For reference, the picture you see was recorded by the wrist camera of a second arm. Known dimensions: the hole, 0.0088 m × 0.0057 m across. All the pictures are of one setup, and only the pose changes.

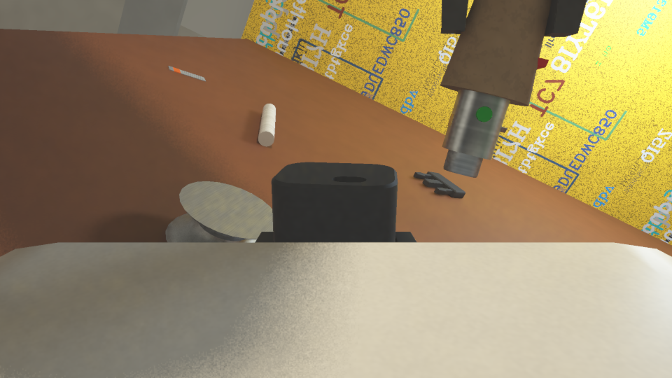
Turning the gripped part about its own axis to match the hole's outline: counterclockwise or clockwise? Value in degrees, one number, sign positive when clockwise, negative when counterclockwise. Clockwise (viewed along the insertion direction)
+1
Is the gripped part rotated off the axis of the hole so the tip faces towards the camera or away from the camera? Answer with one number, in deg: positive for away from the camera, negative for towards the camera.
-6

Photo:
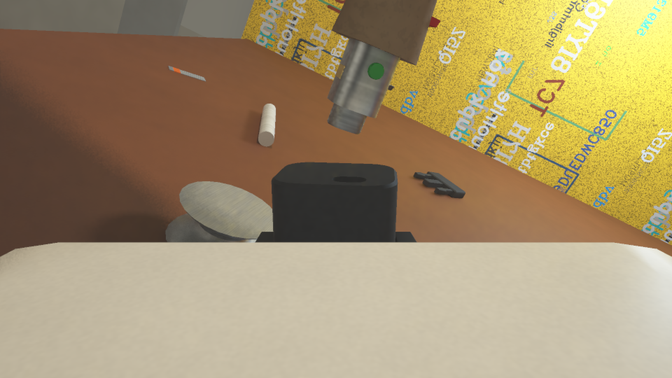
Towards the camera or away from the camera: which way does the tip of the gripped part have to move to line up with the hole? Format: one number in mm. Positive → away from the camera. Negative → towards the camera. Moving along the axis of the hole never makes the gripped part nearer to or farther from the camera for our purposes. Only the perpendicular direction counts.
+3.9
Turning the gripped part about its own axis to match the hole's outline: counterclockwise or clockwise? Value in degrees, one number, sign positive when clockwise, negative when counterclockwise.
+23
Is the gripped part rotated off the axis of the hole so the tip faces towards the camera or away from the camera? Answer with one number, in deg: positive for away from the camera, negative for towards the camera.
+1

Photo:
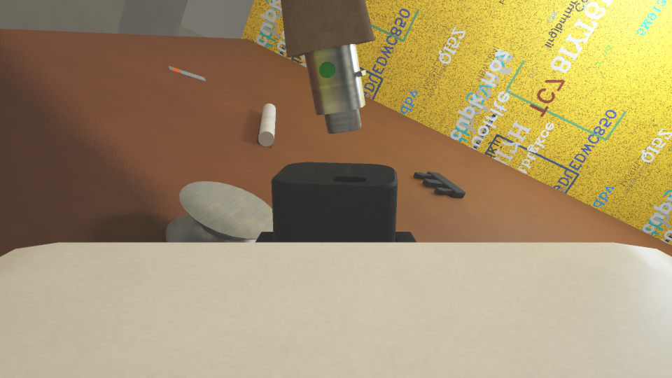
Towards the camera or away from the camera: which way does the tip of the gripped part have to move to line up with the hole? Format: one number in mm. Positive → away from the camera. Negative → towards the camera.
+0.7
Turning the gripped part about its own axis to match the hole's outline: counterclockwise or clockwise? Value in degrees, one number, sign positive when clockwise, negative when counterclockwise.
-8
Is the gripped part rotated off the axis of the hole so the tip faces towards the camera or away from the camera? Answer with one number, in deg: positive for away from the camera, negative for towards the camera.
+1

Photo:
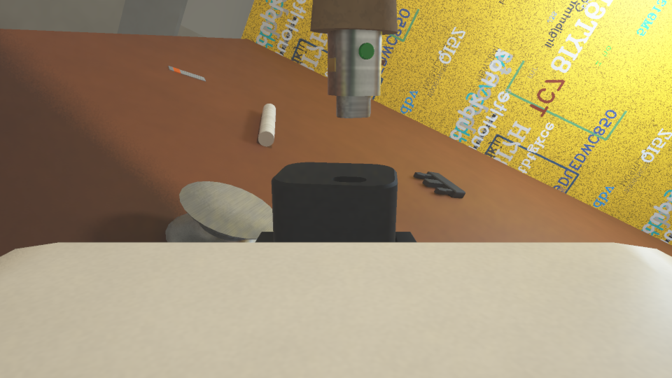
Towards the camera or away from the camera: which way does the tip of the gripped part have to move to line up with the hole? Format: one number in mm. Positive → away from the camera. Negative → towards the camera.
+1.4
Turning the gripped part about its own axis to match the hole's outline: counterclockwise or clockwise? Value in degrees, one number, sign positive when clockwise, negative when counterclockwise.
+32
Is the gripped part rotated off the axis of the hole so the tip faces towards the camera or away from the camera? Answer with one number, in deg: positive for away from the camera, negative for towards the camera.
-1

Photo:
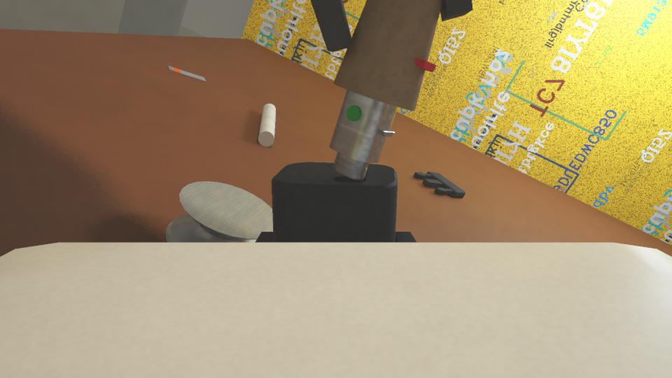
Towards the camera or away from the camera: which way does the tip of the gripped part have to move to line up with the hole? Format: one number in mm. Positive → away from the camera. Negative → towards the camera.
+3.9
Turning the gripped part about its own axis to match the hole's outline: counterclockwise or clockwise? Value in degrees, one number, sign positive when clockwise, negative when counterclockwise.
-30
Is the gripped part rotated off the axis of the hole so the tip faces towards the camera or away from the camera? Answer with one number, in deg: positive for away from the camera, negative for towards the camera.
+1
